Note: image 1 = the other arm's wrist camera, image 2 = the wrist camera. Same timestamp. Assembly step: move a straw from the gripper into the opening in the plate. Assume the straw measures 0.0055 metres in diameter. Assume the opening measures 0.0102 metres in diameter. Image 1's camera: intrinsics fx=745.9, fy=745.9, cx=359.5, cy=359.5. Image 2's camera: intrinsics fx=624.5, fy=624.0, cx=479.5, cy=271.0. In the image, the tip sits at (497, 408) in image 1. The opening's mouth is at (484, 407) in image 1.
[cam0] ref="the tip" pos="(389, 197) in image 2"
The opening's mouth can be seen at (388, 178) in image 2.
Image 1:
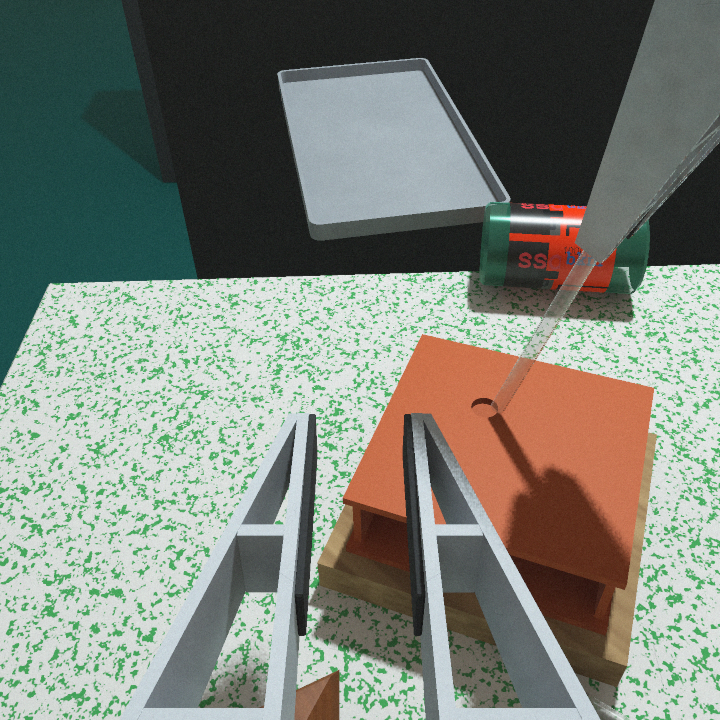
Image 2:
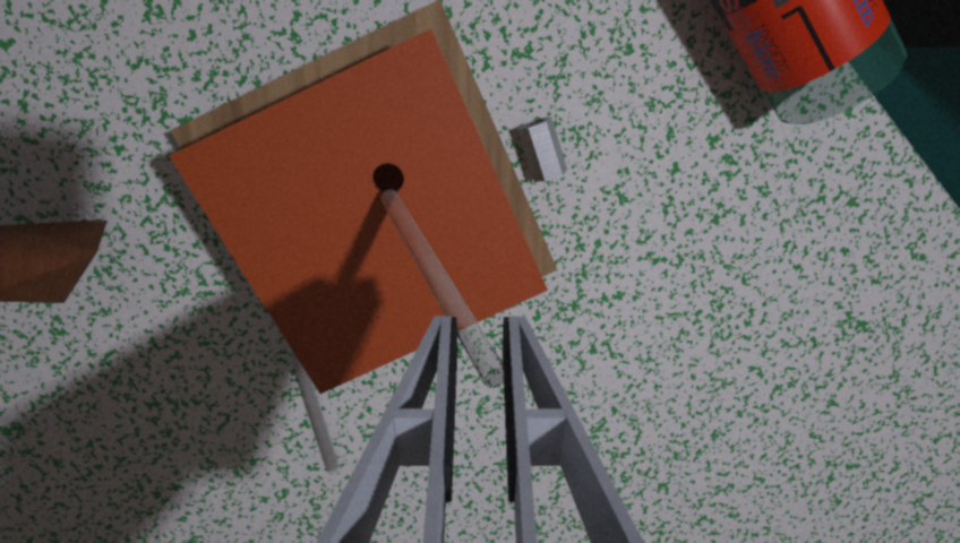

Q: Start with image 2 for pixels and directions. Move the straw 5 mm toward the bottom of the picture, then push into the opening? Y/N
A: No. That move goes the wrong way. Tilt the straw's tail end 15° to the left and 11° toward the top of the picture, pivoting on its tip. Shift the straw 5 mm toward the top of the picture. Then slide it straight in.
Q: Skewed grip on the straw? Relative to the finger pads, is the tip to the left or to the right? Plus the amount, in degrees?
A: left, 20°
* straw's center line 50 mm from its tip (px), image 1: (559, 305)
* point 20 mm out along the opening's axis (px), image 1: (489, 369)
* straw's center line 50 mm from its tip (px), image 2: (434, 273)
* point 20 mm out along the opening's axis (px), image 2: (385, 191)
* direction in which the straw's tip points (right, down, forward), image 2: [-0.35, -0.48, 0.80]
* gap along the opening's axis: 4 mm
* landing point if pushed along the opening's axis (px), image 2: (389, 195)
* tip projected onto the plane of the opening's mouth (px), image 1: (496, 414)
